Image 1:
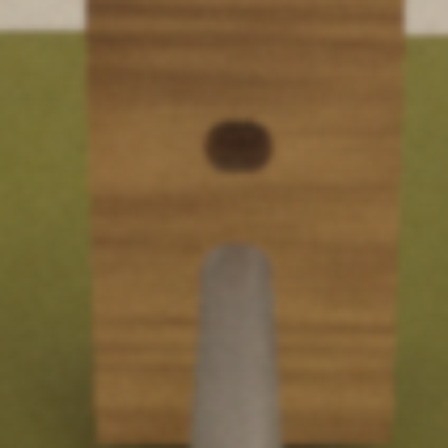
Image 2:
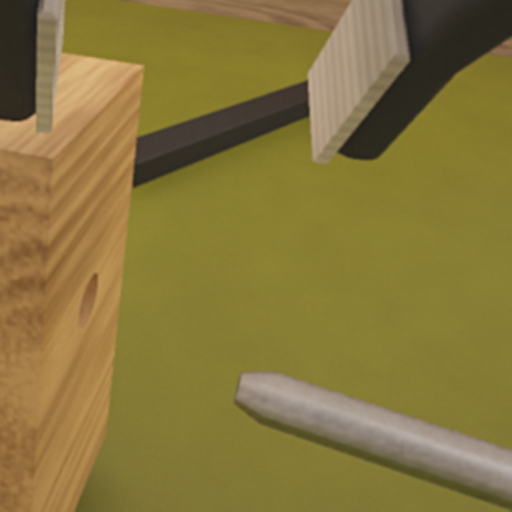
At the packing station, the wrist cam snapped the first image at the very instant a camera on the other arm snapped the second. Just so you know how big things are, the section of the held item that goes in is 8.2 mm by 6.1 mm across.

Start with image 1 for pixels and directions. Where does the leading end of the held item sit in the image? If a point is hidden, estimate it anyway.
[237, 256]
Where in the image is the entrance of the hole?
[238, 147]
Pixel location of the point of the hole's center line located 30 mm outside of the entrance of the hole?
[238, 203]
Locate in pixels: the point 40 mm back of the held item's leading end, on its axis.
[236, 424]
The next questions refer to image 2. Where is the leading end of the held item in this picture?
[237, 387]
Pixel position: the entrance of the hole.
[88, 301]
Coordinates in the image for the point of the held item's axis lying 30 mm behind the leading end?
[458, 461]
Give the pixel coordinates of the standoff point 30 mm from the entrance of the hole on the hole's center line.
[302, 350]
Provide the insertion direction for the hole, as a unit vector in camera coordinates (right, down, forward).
[-0.96, -0.18, 0.22]
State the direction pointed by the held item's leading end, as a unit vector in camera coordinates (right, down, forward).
[-0.94, -0.27, 0.18]
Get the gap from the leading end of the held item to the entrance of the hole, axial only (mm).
22.6 mm
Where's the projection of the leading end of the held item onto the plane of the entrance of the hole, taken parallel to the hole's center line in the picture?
[84, 350]
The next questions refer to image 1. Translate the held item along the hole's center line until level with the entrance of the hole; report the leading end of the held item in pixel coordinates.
[237, 208]
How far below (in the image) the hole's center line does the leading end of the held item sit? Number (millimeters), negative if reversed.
8.3
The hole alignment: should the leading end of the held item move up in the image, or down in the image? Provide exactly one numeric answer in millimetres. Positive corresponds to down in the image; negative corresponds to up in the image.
-8.3
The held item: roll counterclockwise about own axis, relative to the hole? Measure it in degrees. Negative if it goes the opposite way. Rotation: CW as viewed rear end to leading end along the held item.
0
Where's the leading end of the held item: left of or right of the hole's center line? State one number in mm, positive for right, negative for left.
-0.2
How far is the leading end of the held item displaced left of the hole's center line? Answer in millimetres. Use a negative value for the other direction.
0.2
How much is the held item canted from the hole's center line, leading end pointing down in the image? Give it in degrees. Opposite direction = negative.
-6
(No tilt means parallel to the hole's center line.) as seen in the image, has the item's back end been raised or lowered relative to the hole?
it's been lowered.
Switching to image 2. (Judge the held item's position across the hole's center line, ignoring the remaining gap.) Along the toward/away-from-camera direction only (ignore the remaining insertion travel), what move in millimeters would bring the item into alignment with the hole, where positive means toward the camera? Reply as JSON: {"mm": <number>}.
{"mm": 4.7}
